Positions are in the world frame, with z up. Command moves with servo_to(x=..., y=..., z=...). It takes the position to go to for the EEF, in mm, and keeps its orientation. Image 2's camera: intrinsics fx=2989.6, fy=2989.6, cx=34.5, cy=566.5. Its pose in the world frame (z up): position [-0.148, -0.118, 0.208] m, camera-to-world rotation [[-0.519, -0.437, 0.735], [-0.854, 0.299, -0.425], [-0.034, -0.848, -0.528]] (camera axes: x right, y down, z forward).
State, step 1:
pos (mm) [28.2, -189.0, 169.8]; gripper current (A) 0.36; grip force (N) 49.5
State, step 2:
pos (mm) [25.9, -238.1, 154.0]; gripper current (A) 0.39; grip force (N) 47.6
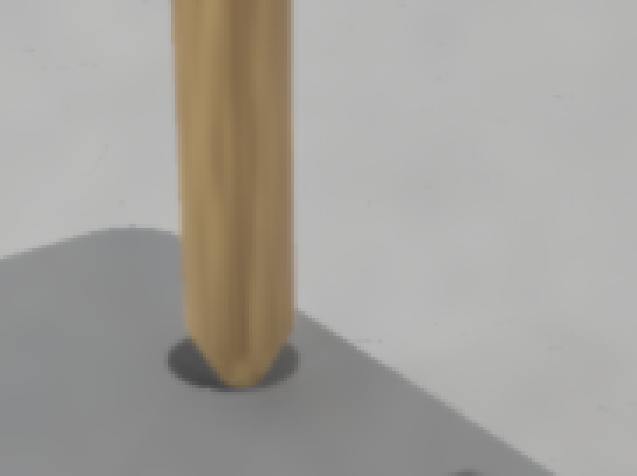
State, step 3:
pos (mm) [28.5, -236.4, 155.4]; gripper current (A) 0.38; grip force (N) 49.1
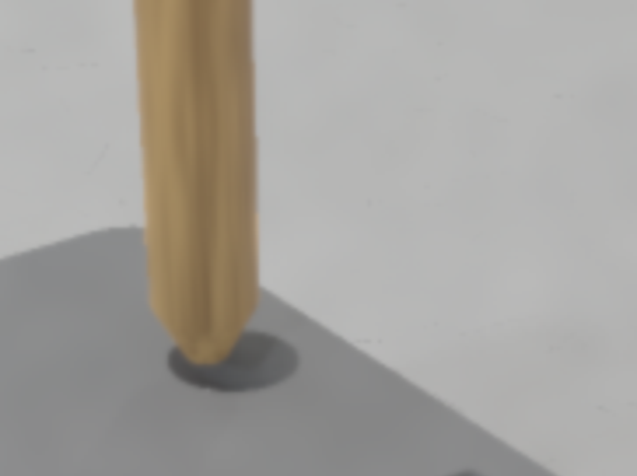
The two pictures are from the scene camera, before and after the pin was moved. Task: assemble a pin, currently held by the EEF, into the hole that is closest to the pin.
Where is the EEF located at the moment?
[28.5, -236.4, 155.4]
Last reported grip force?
49.1 N
